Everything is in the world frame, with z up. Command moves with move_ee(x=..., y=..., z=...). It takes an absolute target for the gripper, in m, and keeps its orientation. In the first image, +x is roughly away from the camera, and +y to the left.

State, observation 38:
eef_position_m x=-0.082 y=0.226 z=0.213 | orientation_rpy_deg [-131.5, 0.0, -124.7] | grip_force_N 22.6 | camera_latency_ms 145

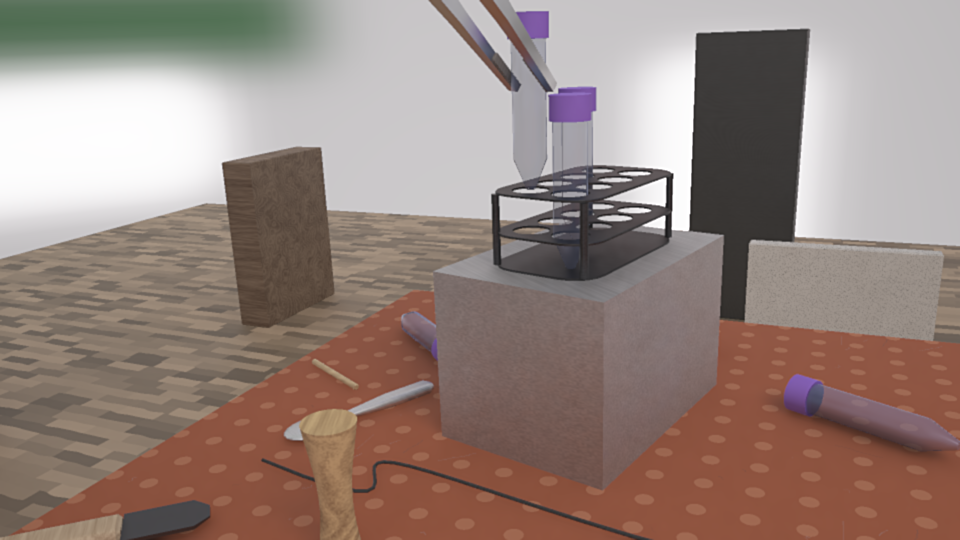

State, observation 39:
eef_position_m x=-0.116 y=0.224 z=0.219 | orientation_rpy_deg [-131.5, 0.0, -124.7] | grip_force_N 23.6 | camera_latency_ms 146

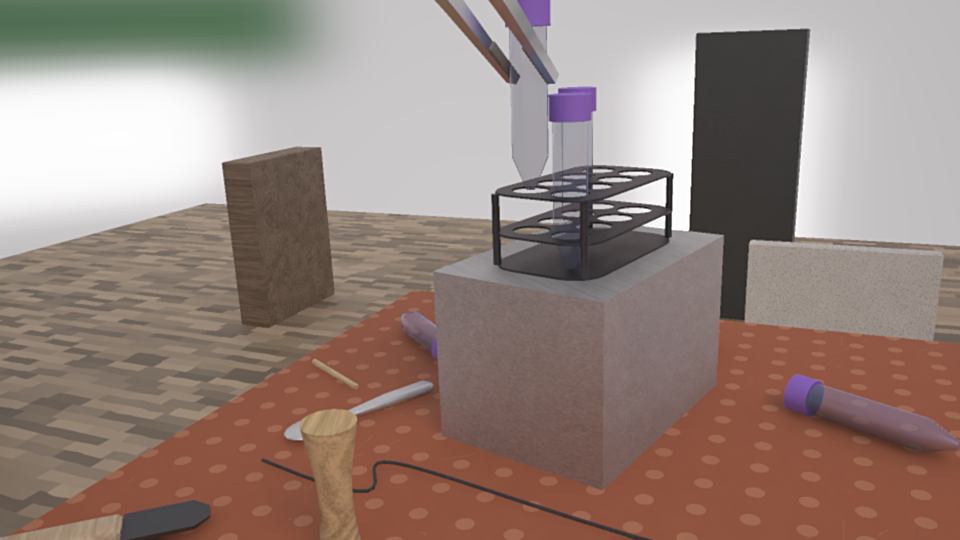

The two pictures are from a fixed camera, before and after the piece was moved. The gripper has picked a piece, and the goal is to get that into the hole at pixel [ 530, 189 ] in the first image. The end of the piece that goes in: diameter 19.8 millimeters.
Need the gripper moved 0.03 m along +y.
move_ee(x=-0.116, y=0.254, z=0.219)

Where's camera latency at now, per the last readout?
146 ms
